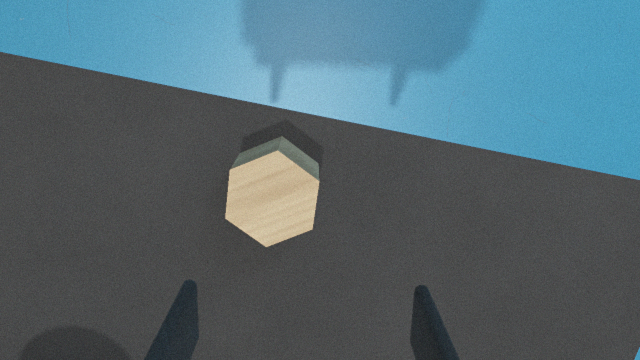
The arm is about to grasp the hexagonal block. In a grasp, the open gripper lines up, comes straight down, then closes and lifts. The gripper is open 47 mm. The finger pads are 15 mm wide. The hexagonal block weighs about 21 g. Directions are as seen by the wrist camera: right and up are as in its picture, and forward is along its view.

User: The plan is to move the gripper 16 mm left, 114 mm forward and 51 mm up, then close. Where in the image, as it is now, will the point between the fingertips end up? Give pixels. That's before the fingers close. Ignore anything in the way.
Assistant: (276, 130)

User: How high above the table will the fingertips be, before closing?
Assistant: 8 mm

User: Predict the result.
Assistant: A finger catches its edge, and pushes it aside.

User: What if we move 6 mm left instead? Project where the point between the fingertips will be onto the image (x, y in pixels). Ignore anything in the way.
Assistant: (278, 311)

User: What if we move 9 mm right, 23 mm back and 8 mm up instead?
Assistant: (352, 300)
